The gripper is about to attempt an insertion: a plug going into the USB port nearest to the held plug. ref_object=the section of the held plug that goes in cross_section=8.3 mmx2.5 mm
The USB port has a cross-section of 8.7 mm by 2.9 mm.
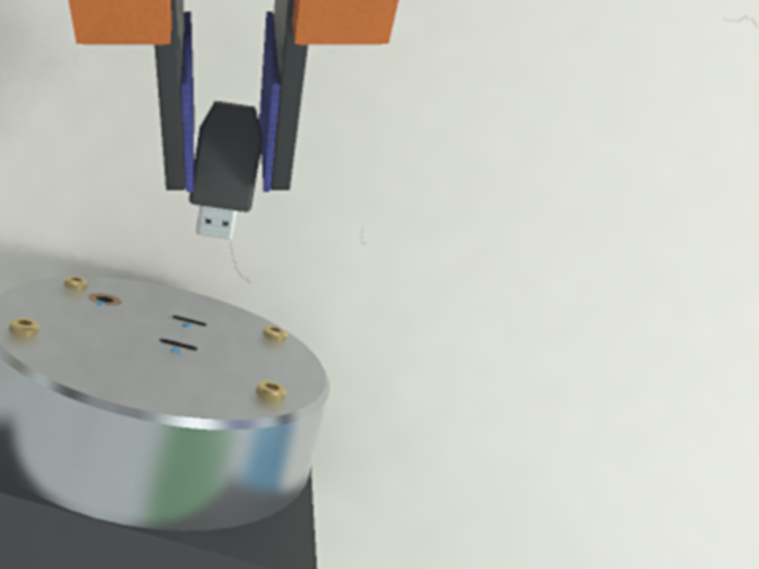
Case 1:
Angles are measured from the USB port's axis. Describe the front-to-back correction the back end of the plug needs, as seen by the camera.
Leaning away from the camera
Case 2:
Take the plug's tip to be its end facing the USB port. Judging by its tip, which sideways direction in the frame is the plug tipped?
Right
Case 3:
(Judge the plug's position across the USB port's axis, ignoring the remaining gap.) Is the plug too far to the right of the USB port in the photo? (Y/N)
Y
